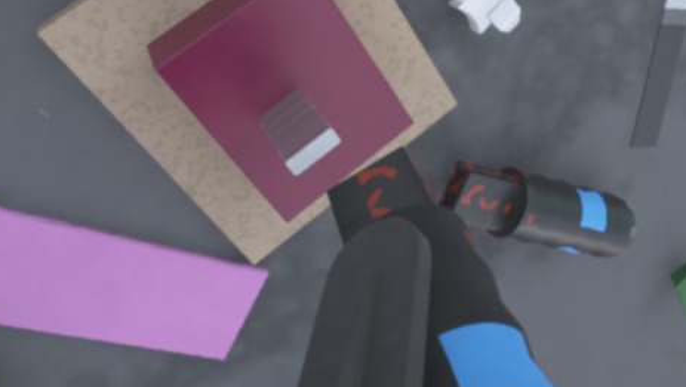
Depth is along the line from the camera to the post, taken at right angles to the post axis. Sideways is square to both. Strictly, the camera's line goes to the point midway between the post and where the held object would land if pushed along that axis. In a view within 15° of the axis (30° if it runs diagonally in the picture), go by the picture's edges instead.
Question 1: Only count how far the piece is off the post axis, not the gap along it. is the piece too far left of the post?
no

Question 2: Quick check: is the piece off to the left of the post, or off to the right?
It's off to the right.

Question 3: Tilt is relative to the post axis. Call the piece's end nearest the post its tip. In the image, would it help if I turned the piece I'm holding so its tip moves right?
No

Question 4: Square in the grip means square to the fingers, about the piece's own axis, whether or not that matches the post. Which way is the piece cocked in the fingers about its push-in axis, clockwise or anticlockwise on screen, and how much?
clockwise, 8°

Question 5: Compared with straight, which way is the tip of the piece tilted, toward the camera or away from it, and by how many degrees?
Toward the camera, 4°

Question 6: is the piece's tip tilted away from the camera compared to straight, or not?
no
